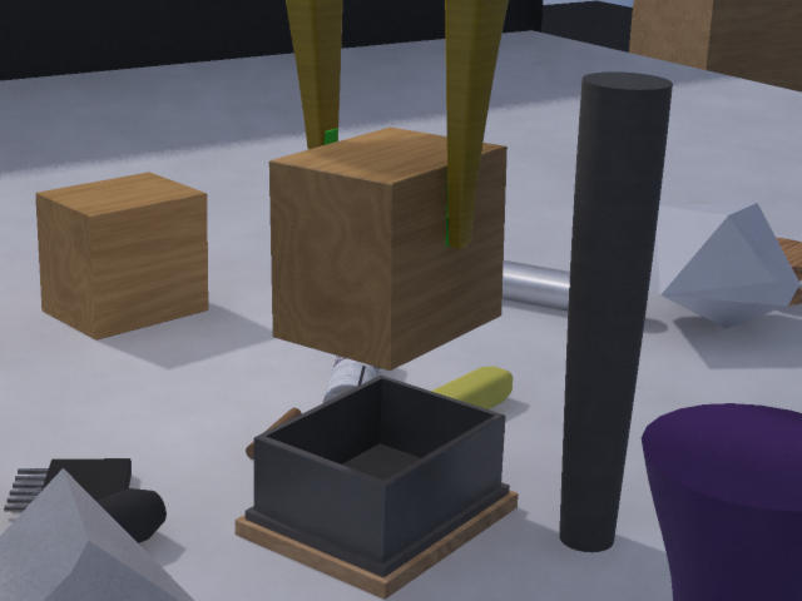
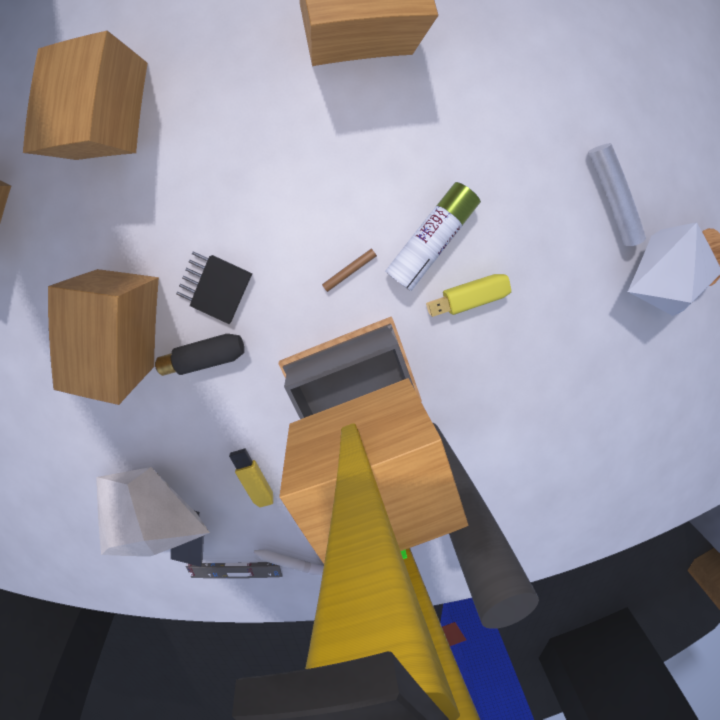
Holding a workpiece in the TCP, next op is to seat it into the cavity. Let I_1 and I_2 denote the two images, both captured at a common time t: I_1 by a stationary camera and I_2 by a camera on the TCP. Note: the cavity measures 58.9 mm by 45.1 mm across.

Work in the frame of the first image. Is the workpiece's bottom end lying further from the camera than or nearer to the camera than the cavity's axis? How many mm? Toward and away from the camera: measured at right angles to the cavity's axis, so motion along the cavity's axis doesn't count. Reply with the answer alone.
Nearer, 0.8 mm

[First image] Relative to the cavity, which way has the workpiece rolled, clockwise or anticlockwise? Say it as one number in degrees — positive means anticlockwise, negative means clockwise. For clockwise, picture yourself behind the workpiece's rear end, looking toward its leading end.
0.0

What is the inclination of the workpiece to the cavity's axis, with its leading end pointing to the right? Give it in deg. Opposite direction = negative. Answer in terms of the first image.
1.4

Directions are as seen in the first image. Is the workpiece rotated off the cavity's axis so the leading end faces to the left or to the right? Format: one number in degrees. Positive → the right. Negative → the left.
1.4
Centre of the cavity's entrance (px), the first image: [382, 425]
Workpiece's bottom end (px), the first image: [389, 327]
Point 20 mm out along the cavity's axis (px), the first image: [384, 366]
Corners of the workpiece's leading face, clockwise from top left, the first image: [272, 337], [388, 288], [501, 316], [390, 371]
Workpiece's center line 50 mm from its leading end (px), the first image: [390, 166]
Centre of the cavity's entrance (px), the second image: [357, 405]
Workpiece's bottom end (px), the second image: [365, 439]
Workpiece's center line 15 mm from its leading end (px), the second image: [368, 457]
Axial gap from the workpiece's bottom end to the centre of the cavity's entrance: 33.2 mm
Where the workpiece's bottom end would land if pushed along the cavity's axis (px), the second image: [358, 407]
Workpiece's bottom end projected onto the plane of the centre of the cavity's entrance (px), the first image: [386, 426]

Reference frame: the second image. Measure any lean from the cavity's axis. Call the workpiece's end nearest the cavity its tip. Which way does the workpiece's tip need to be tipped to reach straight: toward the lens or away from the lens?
Toward the lens, by 1.7°.

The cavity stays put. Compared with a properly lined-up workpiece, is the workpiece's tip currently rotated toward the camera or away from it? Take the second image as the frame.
The tip is rotated 1.7° away from the camera.
